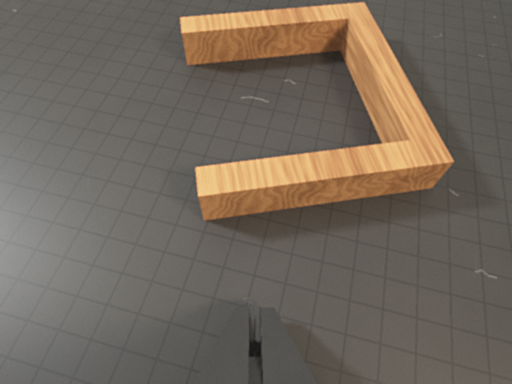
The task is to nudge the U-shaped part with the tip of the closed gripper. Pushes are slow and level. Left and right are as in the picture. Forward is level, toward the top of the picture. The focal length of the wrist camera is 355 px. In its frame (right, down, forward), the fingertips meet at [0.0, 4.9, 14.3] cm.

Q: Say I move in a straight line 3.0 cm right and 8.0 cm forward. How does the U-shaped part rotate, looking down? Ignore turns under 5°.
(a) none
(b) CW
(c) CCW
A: a

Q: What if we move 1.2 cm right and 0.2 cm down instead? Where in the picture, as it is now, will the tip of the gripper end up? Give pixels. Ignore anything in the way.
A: [283, 314]
